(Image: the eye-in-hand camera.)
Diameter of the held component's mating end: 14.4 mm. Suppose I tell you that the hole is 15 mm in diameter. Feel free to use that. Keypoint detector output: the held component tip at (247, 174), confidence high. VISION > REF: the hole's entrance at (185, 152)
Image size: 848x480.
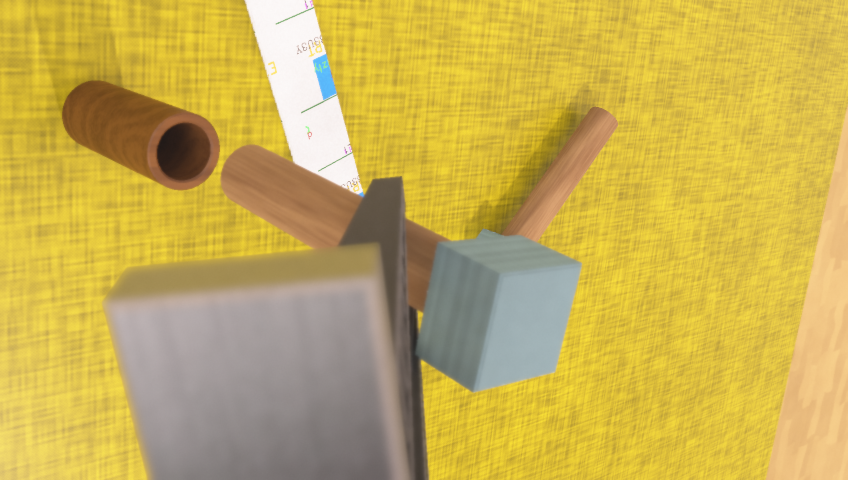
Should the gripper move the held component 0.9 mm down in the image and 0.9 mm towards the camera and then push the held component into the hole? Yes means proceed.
No. Swing the held component's back end 3 degrees up in the image and 3 degrees towards the camera, pivoting on its tip. Then make that move, and push it straight in.
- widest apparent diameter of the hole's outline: 59 px
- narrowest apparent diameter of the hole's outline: 53 px
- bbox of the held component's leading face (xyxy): [220, 144, 273, 203]
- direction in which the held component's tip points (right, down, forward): [-0.66, -0.34, 0.67]
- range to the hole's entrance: 24.9 cm
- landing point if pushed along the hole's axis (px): (189, 150)
